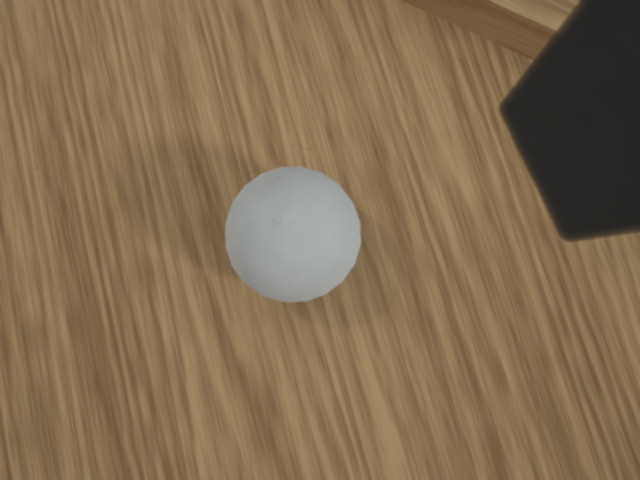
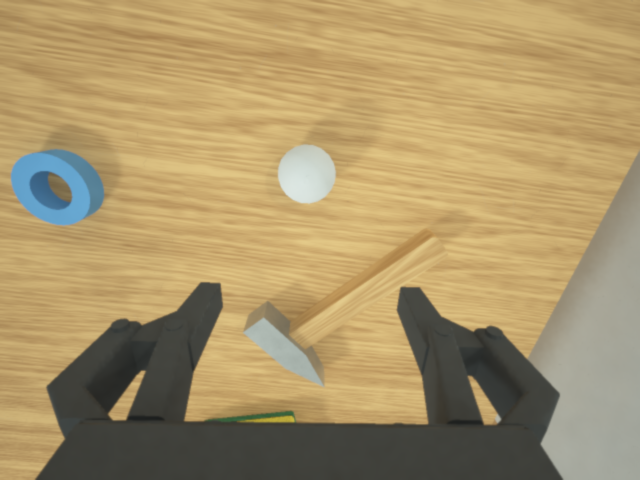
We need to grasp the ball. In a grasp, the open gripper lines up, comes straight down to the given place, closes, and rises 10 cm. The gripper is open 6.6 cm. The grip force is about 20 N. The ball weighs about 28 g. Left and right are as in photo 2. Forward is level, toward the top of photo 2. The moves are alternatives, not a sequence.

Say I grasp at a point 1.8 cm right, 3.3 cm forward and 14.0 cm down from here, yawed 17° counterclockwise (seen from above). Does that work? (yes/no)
no

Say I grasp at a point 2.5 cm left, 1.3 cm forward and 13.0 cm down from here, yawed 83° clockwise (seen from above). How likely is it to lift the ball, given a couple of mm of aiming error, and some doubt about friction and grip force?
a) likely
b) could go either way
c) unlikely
c

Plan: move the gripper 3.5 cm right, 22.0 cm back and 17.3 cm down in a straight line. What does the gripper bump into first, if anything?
The hammer

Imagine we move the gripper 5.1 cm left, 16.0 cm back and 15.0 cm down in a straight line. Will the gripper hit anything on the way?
Yes.

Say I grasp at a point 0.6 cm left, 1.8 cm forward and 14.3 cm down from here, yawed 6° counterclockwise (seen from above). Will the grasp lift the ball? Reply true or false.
true

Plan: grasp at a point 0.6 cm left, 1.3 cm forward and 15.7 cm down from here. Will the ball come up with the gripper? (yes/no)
yes

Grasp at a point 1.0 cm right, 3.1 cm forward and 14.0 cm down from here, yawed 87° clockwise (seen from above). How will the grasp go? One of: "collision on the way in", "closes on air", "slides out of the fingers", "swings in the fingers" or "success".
collision on the way in

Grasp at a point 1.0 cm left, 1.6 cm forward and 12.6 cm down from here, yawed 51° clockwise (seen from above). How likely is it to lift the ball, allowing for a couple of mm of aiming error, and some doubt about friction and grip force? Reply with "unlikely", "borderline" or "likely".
unlikely

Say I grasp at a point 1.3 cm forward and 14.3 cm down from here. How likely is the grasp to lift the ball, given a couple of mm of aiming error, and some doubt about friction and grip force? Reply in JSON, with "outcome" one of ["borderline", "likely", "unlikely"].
{"outcome": "likely"}
